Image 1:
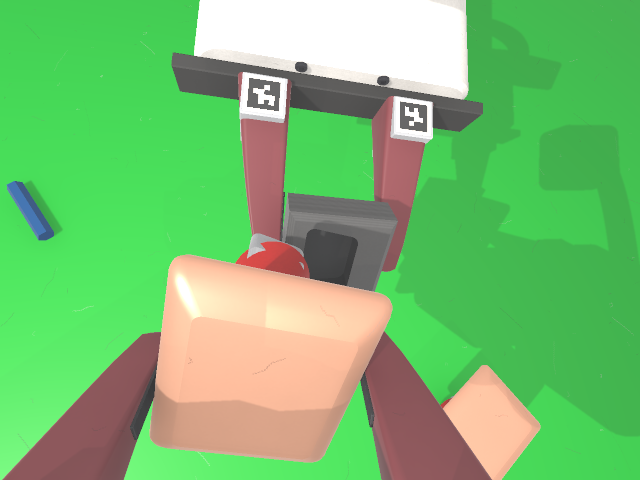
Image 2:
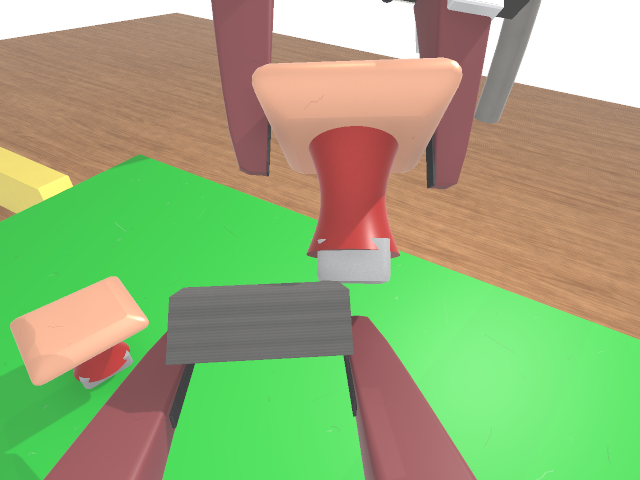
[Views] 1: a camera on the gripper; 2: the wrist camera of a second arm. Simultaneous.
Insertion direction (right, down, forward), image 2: [0.05, 0.97, -0.24]
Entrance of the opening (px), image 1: [327, 263]
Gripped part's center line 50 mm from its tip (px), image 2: [353, 116]
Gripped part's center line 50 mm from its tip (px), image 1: [260, 387]
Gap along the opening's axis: 1.9 mm

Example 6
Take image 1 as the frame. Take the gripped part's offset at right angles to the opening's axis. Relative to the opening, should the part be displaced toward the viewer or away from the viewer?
Away from the viewer

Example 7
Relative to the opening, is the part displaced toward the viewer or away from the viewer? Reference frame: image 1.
Toward the viewer
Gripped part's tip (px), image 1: [270, 270]
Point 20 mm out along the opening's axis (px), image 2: [278, 220]
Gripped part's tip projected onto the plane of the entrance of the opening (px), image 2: [353, 289]

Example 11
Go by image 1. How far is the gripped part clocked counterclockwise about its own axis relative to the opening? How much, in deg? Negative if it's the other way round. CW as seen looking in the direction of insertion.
-7

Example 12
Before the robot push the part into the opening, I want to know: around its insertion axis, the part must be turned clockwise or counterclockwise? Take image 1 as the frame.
Counterclockwise
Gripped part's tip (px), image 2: [352, 282]
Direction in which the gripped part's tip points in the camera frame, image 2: [-0.02, 0.99, -0.14]

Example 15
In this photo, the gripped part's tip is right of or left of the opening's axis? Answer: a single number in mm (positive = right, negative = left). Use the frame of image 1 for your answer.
-20.6
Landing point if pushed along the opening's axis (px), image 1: [270, 267]

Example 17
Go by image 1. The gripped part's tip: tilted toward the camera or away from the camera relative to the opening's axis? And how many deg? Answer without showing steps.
Away, 6°

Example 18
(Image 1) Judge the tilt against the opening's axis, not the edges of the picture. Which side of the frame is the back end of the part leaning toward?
Left

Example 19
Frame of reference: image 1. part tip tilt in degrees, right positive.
2
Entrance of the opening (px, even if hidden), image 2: [280, 291]
